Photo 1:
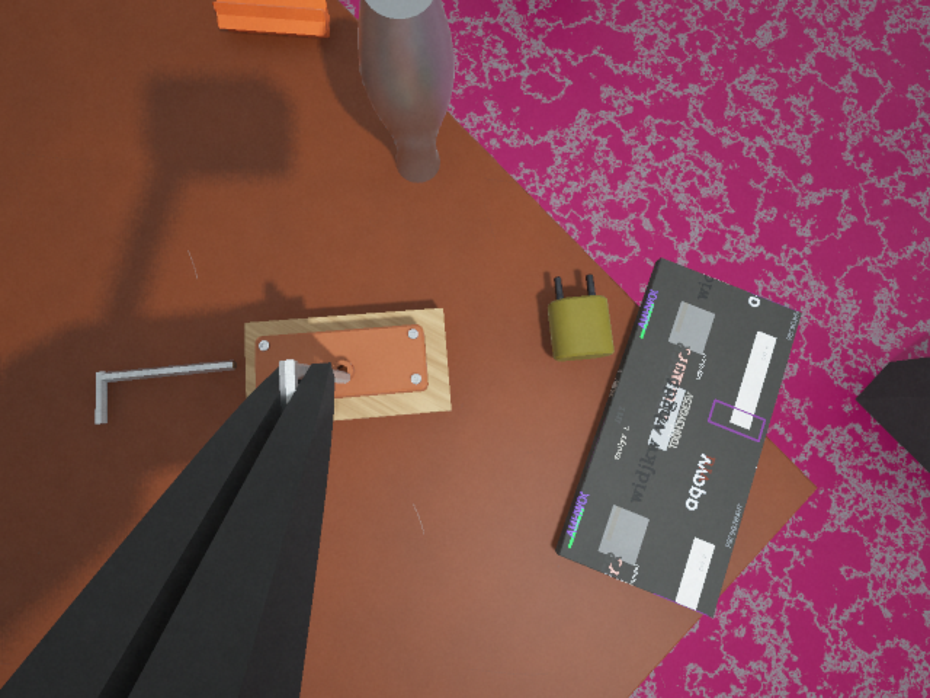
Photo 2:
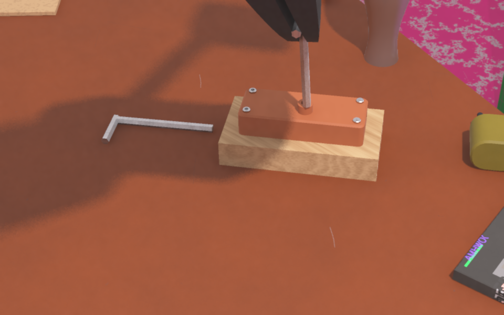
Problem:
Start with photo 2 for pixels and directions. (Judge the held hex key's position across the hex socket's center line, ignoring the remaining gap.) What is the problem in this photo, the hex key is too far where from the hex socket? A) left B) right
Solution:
B
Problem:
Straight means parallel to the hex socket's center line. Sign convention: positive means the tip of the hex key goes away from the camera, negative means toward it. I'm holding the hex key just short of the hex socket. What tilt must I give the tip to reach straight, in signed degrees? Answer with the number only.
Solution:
-2
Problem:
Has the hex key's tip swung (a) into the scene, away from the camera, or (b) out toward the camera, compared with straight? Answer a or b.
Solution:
a
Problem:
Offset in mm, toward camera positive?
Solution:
4 mm
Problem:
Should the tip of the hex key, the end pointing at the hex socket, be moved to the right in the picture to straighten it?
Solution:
No
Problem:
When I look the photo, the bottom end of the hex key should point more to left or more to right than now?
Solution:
left
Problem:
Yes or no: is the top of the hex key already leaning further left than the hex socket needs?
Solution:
yes
